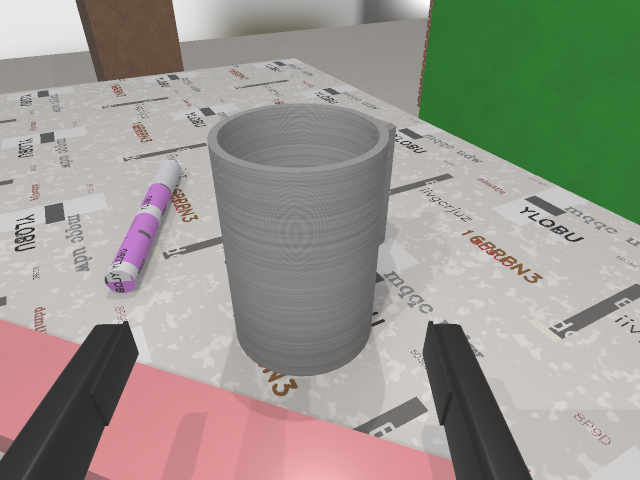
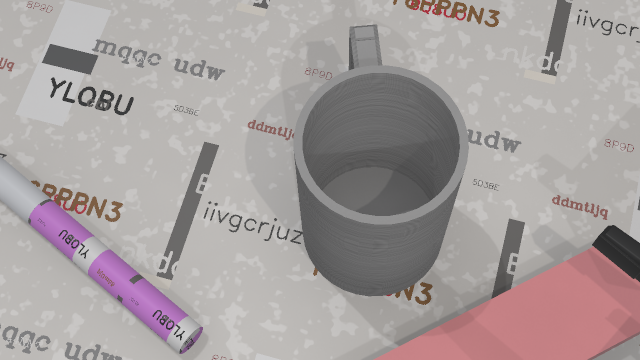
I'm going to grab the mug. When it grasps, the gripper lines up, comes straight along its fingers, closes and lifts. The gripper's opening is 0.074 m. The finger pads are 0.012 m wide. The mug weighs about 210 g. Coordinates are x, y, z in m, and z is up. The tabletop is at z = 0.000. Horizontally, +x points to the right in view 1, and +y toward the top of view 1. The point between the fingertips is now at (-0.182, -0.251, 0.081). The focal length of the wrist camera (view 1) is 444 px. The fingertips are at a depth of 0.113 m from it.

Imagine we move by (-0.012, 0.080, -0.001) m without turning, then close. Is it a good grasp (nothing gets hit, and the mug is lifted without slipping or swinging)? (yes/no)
no
